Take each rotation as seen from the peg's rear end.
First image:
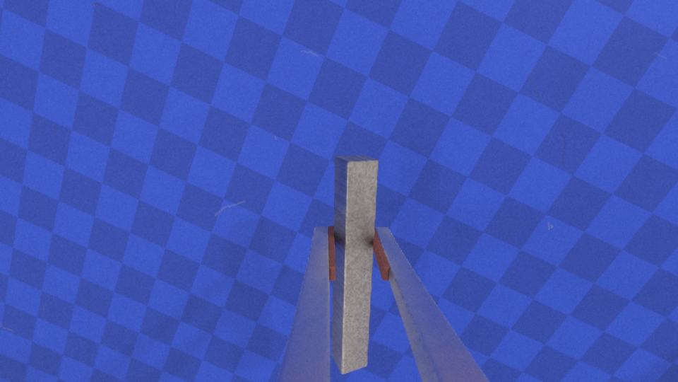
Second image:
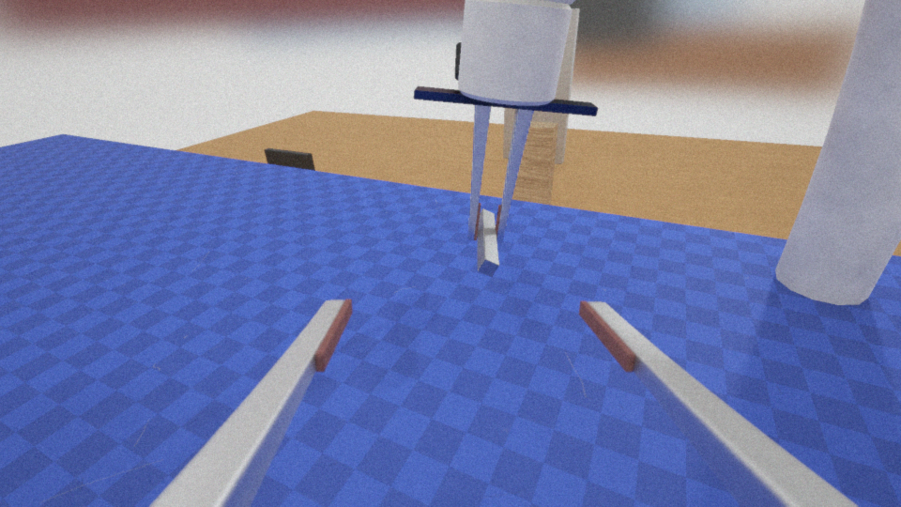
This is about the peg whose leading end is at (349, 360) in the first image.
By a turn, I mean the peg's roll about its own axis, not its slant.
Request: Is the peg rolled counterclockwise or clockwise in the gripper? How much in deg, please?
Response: 21 degrees counterclockwise
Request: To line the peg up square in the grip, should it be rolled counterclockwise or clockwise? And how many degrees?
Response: 21 degrees clockwise
